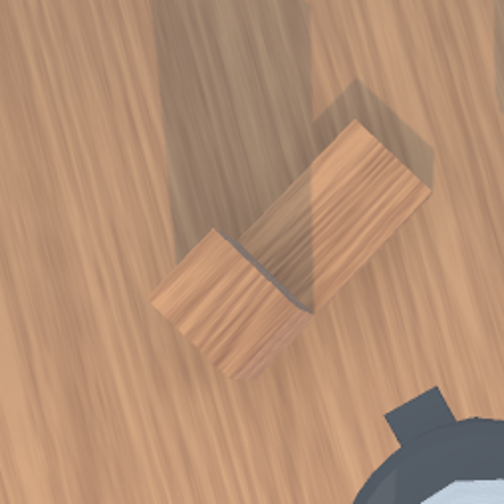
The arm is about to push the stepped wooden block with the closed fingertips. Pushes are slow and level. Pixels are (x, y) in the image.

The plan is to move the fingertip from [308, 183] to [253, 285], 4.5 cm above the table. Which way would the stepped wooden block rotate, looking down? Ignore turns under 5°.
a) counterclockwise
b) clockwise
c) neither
c

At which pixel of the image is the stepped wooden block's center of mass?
[259, 286]

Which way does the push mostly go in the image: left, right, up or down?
down
